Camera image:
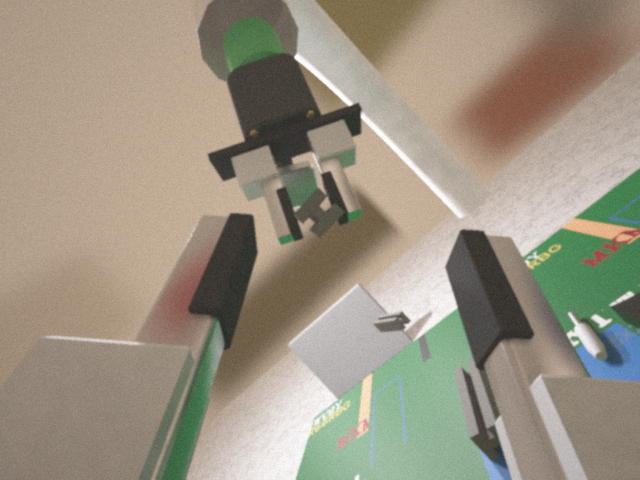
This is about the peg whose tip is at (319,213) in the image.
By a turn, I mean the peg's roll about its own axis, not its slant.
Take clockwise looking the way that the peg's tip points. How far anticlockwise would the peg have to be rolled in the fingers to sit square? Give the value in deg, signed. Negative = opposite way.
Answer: +28

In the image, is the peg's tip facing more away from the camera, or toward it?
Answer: toward

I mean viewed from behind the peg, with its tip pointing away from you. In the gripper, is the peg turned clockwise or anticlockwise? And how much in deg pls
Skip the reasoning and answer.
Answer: 28° clockwise
